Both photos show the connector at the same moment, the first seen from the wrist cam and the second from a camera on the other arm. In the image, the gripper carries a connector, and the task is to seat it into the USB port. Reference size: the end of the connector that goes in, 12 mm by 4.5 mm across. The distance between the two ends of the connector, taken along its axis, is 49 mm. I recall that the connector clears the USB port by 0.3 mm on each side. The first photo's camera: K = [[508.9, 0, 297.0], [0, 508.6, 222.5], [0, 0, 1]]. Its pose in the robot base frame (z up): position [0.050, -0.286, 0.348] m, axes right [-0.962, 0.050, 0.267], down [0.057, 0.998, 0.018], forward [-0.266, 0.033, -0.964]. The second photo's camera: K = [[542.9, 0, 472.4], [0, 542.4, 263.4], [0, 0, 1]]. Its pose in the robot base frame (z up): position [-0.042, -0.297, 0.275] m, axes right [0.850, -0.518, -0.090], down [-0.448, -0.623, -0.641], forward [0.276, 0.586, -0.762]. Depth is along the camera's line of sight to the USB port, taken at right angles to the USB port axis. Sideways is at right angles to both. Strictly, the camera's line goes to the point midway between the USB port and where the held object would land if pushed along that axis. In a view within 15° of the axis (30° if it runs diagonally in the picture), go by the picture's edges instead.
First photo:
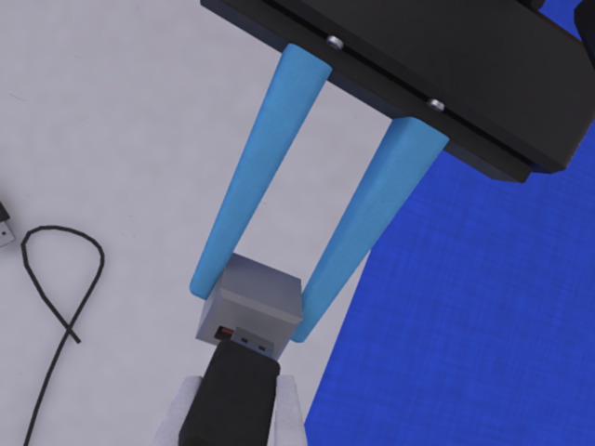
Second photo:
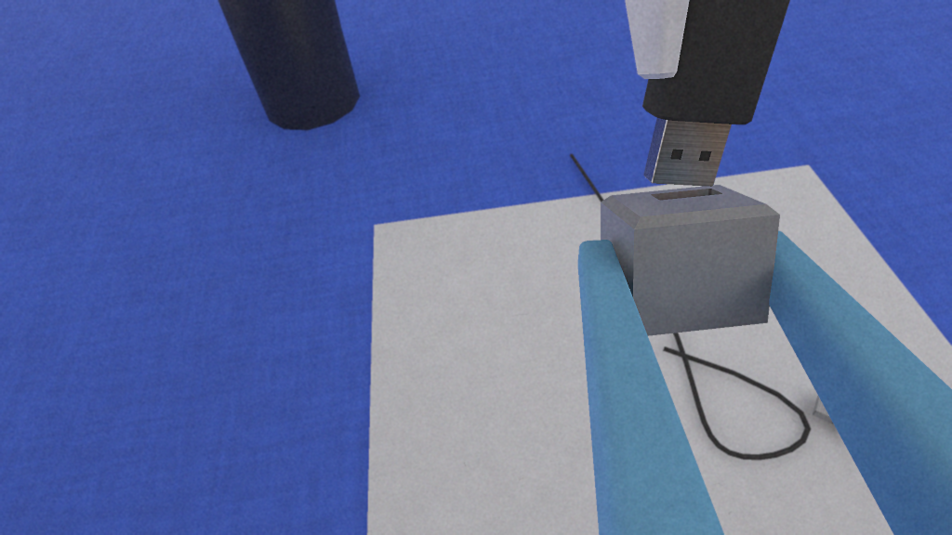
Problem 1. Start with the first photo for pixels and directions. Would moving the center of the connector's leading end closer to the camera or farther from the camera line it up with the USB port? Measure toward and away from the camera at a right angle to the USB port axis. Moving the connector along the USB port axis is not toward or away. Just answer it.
Farther
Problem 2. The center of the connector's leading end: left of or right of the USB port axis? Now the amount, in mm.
Right, 4.9 mm
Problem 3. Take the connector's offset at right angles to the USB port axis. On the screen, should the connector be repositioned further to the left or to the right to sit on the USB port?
It should be repositioned further to the left.
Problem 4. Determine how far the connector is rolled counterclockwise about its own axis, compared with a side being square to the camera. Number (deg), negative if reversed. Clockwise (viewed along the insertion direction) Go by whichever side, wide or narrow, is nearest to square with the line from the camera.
-9
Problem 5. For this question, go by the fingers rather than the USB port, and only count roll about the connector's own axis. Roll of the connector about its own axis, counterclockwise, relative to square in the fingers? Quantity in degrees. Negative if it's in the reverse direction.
-26
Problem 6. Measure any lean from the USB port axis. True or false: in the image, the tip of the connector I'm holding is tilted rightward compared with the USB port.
True
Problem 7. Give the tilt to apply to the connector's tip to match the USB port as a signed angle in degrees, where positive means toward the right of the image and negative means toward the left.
-6°
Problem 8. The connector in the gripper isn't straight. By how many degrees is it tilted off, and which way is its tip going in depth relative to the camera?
11°, tip away from the camera
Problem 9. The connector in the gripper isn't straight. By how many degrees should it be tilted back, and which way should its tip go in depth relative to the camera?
11°, tip toward the camera
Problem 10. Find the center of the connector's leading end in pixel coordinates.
(252, 340)
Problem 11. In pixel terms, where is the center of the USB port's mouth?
(236, 338)
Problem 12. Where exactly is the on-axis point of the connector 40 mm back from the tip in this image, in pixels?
(224, 433)
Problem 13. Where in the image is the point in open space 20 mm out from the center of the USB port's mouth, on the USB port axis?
(228, 388)
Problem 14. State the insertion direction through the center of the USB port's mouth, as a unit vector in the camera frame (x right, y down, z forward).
[-0.01, -0.45, 0.89]
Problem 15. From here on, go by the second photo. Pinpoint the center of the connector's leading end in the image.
(677, 181)
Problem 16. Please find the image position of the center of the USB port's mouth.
(686, 194)
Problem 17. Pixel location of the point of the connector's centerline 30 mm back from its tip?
(725, 4)
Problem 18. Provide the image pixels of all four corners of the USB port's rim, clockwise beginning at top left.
(649, 194), (711, 188), (723, 193), (659, 200)
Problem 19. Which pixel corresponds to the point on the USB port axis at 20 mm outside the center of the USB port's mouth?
(691, 88)
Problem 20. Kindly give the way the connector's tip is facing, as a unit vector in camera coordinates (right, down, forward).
[-0.08, 0.88, 0.47]
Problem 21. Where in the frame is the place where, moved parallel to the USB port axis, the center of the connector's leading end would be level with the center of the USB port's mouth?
(676, 201)
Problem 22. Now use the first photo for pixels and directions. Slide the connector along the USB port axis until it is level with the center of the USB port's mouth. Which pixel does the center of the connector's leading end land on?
(253, 332)
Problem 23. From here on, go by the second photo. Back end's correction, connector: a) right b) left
b
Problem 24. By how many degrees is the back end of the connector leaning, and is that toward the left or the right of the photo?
11°, toward the right.
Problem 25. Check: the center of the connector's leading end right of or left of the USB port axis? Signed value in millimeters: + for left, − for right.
1.6
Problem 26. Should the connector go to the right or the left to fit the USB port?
It should go to the right.
